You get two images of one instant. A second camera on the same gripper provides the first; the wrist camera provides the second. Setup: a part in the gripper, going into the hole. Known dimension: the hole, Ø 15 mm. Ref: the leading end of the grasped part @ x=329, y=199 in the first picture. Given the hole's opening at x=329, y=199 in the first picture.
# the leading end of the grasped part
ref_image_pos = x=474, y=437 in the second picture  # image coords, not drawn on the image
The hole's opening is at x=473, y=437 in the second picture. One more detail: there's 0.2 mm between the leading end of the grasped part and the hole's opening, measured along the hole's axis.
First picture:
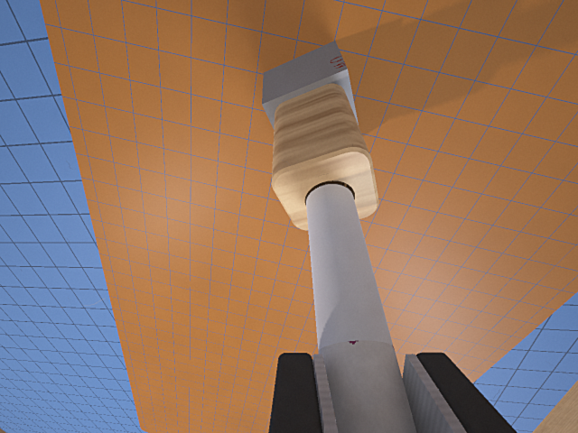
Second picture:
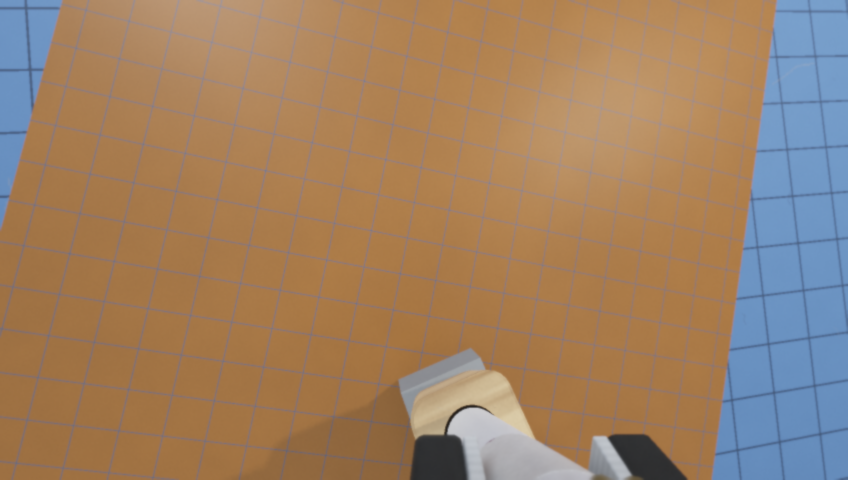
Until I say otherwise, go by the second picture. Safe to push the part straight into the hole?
Yes. It's lined up and straight, so slide it straight in.
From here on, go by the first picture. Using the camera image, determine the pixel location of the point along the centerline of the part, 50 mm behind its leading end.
x=365, y=409
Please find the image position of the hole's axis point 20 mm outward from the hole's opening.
x=339, y=256
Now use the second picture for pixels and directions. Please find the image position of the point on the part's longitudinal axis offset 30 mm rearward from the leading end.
x=500, y=468
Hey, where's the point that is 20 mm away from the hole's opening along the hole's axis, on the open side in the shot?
x=487, y=454
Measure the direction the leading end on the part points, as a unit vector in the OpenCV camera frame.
[-0.01, 0.35, 0.94]
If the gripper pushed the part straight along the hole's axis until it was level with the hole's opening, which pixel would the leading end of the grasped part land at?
x=474, y=437
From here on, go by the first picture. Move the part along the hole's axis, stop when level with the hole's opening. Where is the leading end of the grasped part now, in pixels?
x=329, y=199
